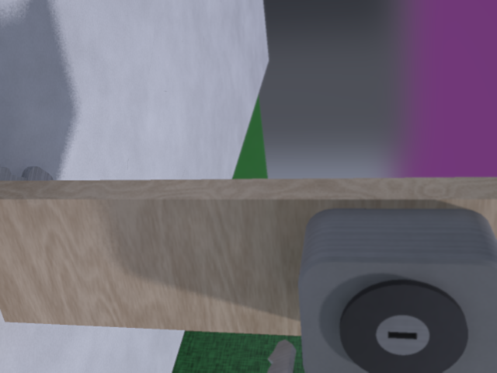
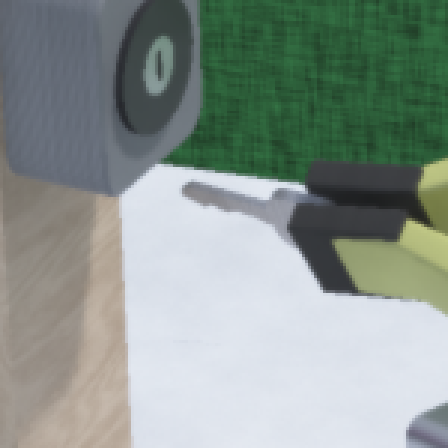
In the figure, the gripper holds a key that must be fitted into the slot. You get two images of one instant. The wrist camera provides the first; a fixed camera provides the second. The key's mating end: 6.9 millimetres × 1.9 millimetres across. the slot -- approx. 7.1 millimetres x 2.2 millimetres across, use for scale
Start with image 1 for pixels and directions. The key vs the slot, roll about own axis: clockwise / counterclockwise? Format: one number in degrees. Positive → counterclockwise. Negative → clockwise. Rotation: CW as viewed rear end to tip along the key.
27.7
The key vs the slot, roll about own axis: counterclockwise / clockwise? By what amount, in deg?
27.7 deg counterclockwise
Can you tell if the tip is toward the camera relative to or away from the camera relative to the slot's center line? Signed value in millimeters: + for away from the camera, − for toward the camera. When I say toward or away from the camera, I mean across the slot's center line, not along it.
1
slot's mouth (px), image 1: [402, 335]
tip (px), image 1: [283, 343]
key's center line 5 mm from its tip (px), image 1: [281, 357]
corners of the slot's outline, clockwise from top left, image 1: [388, 331], [417, 332], [417, 339], [387, 338]
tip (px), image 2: [183, 190]
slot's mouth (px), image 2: [159, 65]
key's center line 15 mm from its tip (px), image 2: [242, 206]
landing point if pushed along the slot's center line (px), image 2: [164, 185]
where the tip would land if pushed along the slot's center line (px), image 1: [285, 330]
